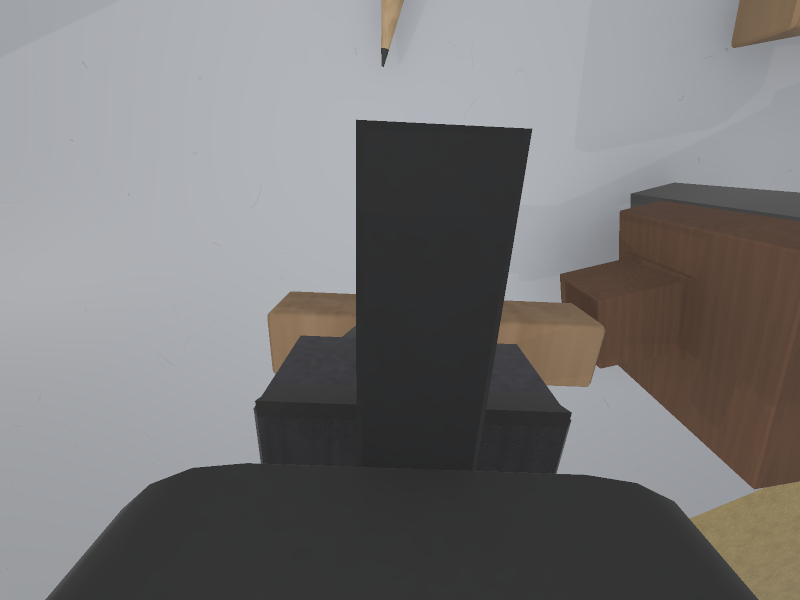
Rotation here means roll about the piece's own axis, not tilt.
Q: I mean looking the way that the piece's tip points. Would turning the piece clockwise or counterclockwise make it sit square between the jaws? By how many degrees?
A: 0°
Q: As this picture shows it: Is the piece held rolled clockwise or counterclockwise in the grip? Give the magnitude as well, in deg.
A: 0°
